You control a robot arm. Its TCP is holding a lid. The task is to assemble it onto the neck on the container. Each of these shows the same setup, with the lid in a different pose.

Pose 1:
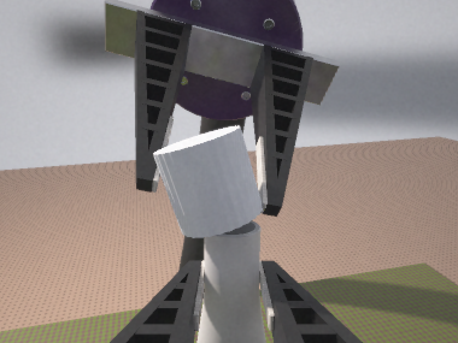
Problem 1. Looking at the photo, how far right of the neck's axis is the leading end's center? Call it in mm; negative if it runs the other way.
-3

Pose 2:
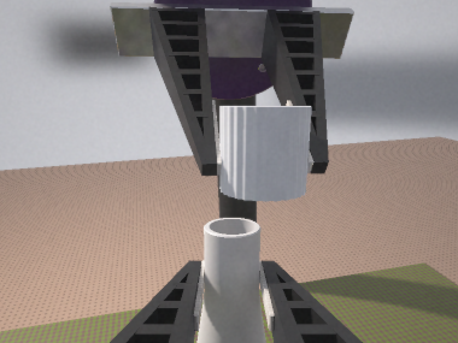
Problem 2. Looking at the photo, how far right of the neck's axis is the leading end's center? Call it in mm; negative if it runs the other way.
9

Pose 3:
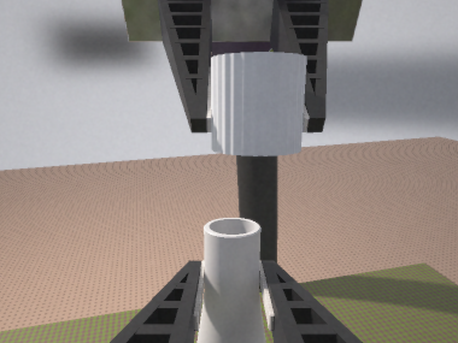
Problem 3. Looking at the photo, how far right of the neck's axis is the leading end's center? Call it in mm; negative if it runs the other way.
7

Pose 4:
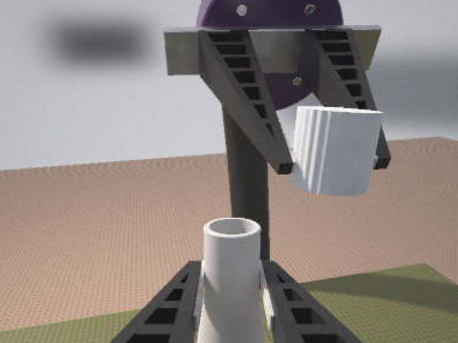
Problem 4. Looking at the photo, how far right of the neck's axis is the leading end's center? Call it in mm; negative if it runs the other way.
30

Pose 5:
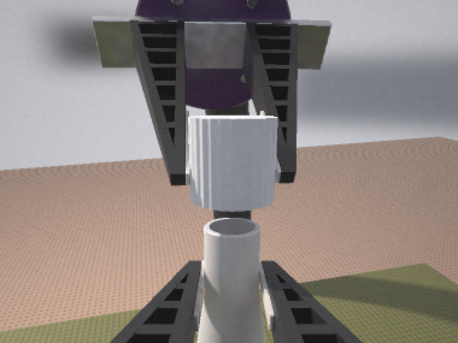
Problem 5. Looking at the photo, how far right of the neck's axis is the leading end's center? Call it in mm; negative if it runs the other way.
0
